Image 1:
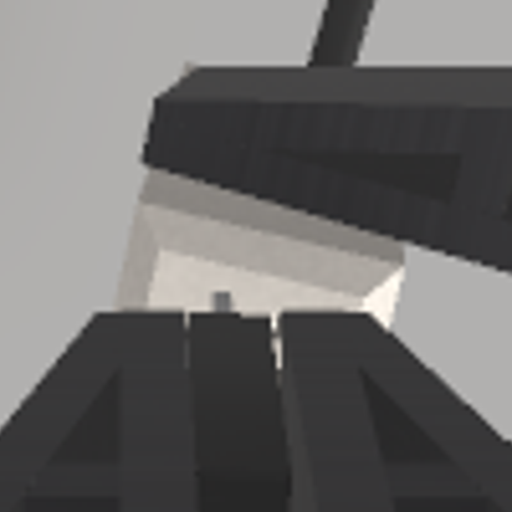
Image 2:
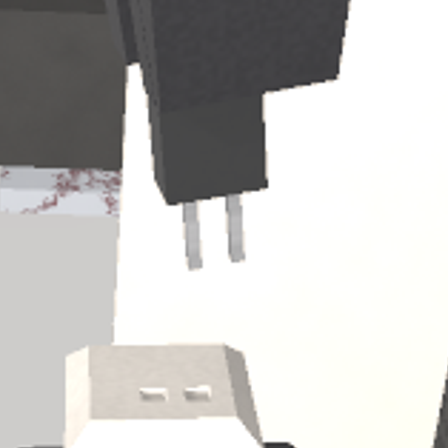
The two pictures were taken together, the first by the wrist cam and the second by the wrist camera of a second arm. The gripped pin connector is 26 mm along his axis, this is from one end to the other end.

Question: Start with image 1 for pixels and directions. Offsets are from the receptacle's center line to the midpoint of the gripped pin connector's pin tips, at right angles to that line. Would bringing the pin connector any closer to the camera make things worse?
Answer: Yes

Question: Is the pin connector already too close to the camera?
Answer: Yes

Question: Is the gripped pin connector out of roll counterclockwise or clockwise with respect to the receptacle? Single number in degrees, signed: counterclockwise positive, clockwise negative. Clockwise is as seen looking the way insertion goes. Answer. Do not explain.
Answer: 9.3

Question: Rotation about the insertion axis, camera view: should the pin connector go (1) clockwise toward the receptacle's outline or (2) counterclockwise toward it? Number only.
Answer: 1

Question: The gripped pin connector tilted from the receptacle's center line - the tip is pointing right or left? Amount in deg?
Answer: Left, 5.8°

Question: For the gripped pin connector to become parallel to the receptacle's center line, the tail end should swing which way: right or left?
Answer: Left

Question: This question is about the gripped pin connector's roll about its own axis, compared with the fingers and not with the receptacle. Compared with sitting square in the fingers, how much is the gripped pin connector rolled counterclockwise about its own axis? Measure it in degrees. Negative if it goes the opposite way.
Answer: -2.9

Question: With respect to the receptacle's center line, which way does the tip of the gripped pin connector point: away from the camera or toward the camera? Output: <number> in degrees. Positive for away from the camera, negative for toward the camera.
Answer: -5.4

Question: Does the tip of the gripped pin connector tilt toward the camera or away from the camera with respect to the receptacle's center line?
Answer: Toward
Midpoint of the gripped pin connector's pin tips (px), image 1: [219, 330]
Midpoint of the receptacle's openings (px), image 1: [283, 354]
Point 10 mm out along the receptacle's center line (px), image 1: [278, 407]
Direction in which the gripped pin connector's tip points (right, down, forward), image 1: [-0.01, -0.20, 0.98]
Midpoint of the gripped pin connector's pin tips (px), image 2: [215, 262]
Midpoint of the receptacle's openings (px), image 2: [175, 394]
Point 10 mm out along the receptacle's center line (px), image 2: [176, 280]
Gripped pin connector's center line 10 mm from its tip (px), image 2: [208, 151]
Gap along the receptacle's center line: 9.5 mm
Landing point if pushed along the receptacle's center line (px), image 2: [214, 368]
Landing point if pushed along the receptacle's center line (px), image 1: [227, 284]
